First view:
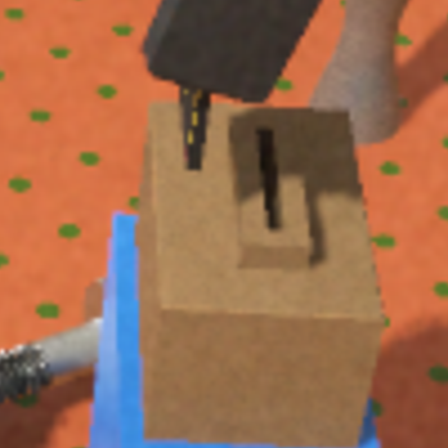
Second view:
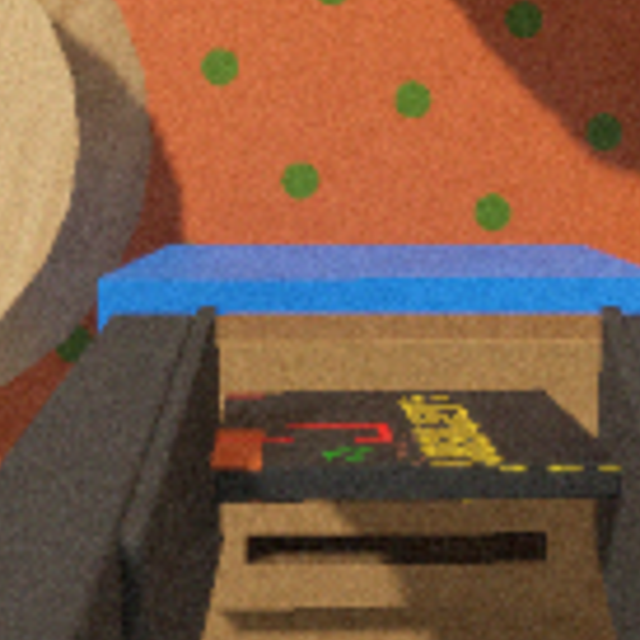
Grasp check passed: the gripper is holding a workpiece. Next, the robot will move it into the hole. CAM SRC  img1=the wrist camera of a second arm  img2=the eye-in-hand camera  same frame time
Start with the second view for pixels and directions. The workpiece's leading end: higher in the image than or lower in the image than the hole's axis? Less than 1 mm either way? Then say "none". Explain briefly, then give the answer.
Leading end at (385, 404), hole at (396, 548)
Gap along the axis ≈ 9.6 mm
Pushed straight in, it lands at (383, 388)
Its miss has a component of 160.9 px up in the image
Scale that way ≈ 12.48 px/mm
Offset = 160.9 / 12.48 = 12.9 mm
Answer: Higher
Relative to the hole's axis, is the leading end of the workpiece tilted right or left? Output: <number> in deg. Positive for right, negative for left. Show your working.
Leading end at (385, 404)
30 mm back along its center line: (415, 476)
If it were straight, that would be at (394, 474)
The difference has a component of 21.0 px right
At about 16.91 px/mm, that's 21.0 / 16.91 = 1.2 mm
Its rear end leans asin(1.2 / 30) = 2° that way, so its leading end points left
Answer: -2
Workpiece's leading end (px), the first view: (188, 123)
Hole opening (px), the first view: (270, 177)
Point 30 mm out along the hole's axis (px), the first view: (299, 2)
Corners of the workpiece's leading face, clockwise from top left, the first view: (177, 77), (191, 78), (200, 172), (185, 171)
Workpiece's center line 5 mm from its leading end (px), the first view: (192, 93)
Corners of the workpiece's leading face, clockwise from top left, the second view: (226, 391), (542, 388), (542, 416), (226, 420)
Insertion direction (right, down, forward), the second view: [-0.03, 0.03, 1.00]
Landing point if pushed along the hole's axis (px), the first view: (181, 177)
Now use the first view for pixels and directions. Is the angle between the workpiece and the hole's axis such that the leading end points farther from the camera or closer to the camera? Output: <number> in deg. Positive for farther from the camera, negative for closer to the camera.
-2
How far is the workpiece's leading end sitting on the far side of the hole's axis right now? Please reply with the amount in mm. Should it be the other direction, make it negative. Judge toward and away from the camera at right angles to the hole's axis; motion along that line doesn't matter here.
-2.9
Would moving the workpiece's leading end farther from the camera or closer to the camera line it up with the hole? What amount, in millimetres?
Farther, 2.9 mm
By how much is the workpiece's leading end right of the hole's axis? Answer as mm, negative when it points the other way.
-12.6
